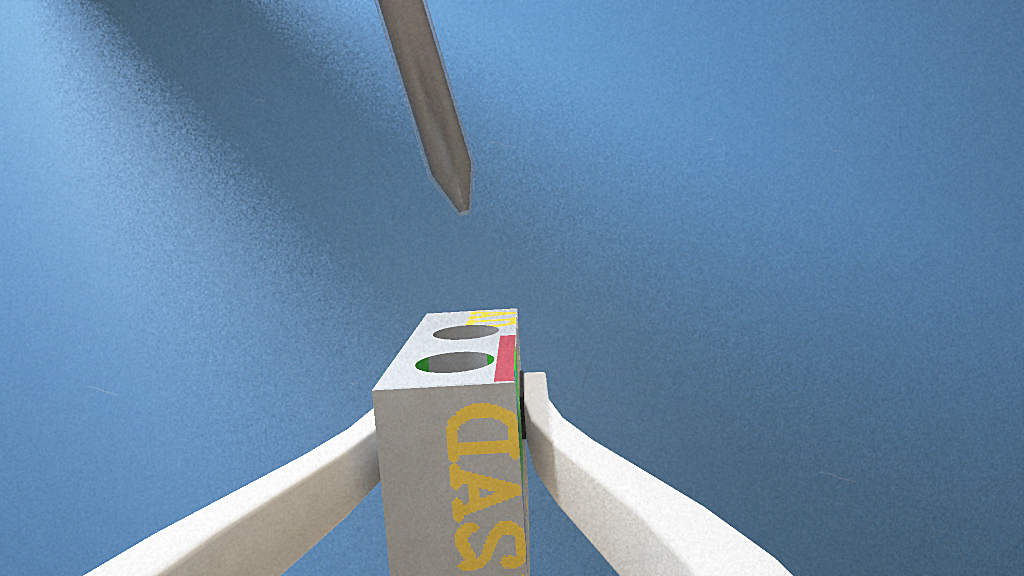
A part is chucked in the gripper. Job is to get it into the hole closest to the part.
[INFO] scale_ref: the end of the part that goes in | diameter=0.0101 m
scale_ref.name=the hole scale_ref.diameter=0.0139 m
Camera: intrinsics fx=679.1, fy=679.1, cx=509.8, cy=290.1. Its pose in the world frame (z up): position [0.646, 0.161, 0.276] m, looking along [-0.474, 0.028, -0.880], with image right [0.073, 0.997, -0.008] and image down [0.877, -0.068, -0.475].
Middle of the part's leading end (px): [465, 214]
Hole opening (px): [465, 331]
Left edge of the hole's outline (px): [432, 334]
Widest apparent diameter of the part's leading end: 12 px
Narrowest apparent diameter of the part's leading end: 0 px
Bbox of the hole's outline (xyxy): [432, 324, 498, 339]
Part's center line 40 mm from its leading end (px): [407, 23]
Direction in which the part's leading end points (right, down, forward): [0.28, 0.95, 0.14]
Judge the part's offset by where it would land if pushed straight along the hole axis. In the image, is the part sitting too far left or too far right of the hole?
Right
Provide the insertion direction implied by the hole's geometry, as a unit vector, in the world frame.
[0.80, 0.00, -0.61]
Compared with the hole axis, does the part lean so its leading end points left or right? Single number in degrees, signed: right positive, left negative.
13
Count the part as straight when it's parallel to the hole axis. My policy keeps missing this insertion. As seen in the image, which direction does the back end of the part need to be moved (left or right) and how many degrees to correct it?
Right, 13 degrees
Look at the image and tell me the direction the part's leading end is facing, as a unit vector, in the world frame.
[0.78, 0.22, -0.58]
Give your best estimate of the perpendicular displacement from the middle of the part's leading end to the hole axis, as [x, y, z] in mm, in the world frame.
[2.8, -1.5, 3.6]
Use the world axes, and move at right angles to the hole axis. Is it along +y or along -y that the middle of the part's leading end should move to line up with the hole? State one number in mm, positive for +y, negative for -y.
-2
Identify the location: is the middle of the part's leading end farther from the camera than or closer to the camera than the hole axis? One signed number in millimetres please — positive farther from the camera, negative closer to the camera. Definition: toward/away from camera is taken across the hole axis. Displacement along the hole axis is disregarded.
5
